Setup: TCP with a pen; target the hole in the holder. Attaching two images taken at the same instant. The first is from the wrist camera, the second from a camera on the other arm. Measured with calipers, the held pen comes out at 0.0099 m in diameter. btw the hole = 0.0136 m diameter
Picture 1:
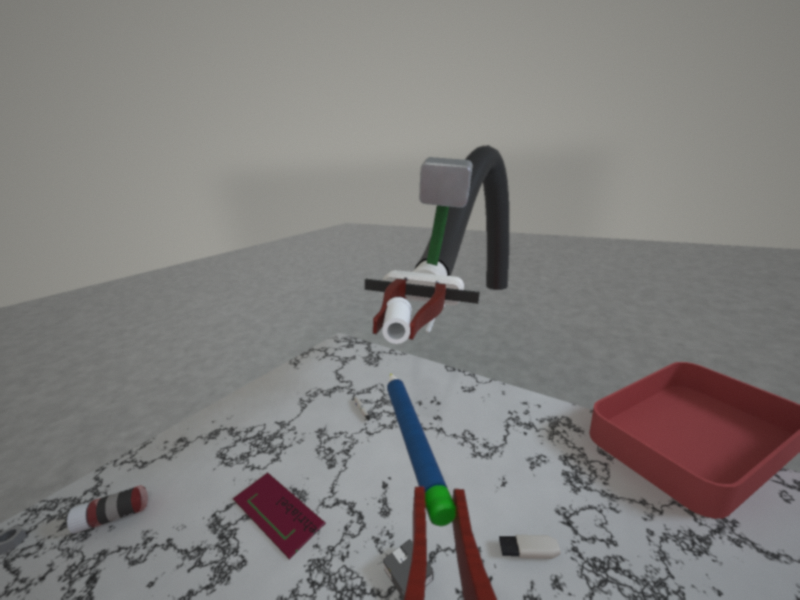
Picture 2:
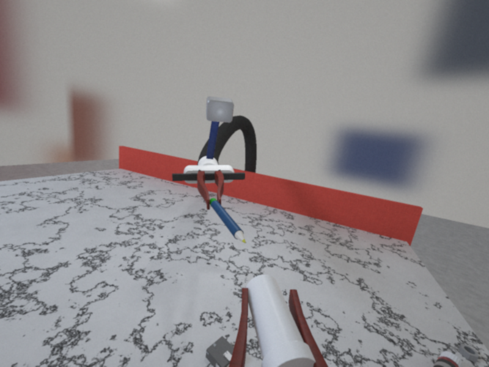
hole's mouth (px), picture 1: (396, 331)
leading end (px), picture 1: (390, 374)
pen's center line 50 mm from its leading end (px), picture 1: (410, 427)
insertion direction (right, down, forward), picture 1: [0.02, -0.29, 0.96]
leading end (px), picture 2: (245, 242)
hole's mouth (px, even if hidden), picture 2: (261, 287)
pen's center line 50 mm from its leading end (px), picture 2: (225, 217)
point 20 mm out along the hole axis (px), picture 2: (254, 266)
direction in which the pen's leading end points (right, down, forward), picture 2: [0.42, 0.30, -0.86]
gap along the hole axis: 56.4 mm
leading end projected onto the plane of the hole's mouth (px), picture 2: (262, 293)
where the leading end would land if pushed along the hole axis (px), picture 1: (394, 337)

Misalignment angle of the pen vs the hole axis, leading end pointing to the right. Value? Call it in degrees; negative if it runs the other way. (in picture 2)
+13

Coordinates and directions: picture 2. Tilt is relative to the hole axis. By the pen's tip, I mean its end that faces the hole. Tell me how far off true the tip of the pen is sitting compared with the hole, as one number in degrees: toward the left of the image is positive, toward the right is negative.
-13°

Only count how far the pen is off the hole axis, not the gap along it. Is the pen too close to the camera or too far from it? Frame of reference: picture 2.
Too far

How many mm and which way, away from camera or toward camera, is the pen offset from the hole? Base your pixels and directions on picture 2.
5.1 mm away from the camera.

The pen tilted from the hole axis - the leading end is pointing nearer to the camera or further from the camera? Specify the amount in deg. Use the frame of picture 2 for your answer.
further, 4°

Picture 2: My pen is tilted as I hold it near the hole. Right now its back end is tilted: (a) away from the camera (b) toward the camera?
b

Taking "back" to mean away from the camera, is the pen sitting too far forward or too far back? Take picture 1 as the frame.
too far back

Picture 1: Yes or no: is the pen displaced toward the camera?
No

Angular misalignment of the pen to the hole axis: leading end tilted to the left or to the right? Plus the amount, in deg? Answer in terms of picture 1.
left, 14°

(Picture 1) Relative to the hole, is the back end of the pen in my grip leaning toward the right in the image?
Yes
